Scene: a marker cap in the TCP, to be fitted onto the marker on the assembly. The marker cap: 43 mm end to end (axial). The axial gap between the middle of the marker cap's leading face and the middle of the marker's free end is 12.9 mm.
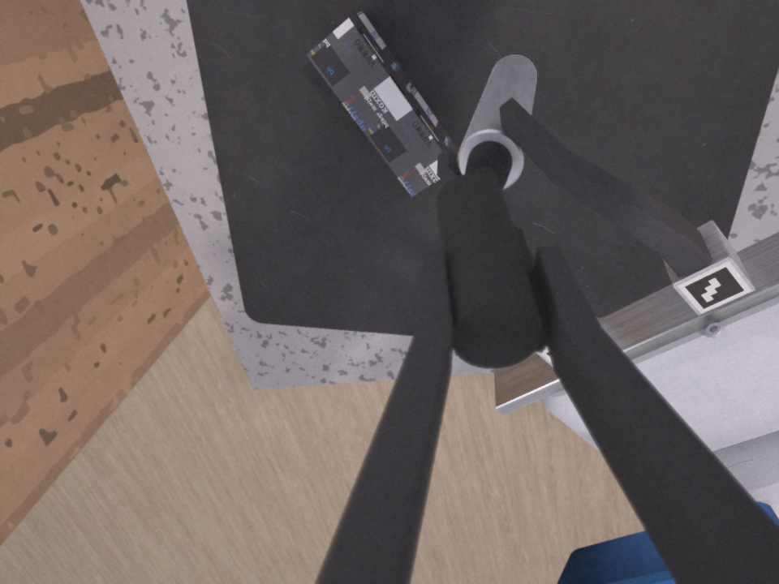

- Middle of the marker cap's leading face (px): (470, 203)
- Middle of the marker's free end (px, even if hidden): (482, 187)
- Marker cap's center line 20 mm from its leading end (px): (480, 256)
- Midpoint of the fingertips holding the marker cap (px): (488, 270)
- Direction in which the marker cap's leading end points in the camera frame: [0.00, -0.64, 0.77]
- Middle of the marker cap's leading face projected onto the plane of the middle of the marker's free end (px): (477, 179)
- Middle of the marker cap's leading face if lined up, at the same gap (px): (475, 211)
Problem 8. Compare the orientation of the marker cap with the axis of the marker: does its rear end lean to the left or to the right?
Right
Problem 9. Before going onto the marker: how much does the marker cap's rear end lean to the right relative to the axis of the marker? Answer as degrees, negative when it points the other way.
15
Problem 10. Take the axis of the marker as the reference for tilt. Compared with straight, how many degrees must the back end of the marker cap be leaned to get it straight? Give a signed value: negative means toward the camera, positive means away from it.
-3°
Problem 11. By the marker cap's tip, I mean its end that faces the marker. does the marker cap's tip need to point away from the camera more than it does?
yes
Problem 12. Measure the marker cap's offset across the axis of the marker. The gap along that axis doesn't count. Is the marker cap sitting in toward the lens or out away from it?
in
